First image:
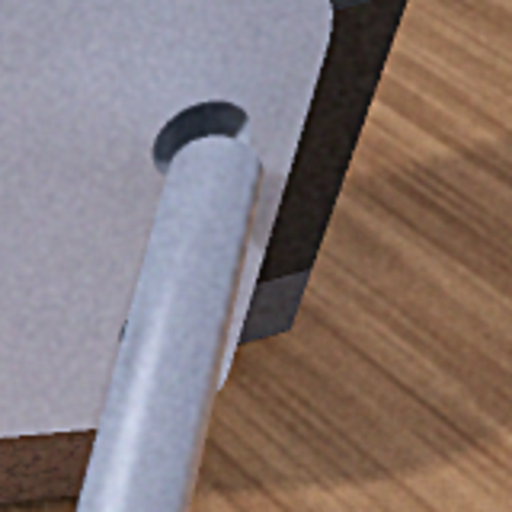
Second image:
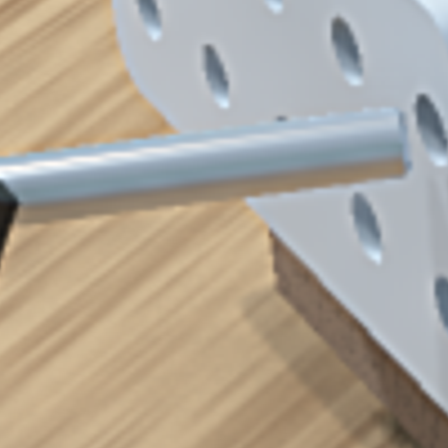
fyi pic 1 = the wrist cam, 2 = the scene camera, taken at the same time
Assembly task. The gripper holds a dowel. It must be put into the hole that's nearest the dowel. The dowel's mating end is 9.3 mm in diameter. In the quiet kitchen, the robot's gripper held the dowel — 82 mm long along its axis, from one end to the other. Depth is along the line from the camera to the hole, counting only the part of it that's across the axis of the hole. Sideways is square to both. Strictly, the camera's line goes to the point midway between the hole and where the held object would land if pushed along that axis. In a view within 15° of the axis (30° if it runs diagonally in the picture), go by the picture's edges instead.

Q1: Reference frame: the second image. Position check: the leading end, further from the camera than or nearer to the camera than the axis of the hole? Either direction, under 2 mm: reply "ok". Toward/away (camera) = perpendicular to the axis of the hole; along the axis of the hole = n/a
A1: ok
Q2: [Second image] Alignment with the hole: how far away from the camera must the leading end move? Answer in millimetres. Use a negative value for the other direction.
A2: 0.7
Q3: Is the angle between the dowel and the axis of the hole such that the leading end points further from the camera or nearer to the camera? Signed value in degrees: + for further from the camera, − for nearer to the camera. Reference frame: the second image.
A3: -17.7
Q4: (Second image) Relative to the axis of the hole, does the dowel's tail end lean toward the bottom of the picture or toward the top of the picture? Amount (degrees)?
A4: up, 9.8 degrees
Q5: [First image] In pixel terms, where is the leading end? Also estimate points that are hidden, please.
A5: (216, 169)
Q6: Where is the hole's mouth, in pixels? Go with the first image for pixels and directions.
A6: (201, 143)
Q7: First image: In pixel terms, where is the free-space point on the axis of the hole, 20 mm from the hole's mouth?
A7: (240, 288)
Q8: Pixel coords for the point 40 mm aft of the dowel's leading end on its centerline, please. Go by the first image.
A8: (138, 485)
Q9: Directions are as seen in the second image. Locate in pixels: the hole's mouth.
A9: (431, 129)
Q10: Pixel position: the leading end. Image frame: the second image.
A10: (408, 141)
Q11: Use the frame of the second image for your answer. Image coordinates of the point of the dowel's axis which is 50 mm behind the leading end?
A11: (25, 189)
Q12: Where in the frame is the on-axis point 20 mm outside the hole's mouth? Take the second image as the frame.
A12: (291, 172)
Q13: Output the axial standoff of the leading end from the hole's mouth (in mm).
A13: 3.8 mm
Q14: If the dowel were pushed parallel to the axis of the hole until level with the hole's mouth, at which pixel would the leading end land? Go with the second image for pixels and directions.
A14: (434, 133)
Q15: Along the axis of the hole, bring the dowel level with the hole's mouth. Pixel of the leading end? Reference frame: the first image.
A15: (209, 143)
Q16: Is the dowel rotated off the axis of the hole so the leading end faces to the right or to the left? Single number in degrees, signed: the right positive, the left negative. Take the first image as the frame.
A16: 18.7
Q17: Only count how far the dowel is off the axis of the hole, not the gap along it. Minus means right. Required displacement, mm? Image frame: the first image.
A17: 0.8 mm
